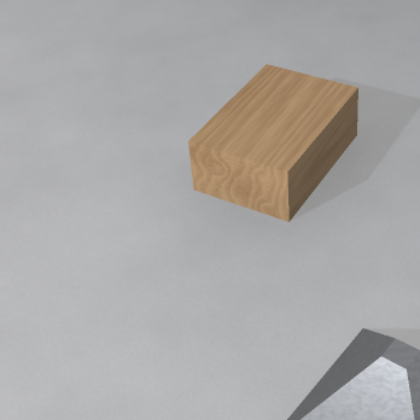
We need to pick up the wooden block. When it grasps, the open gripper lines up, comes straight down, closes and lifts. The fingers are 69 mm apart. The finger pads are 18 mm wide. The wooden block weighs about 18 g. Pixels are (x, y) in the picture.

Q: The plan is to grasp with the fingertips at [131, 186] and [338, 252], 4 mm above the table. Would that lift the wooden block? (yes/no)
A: no
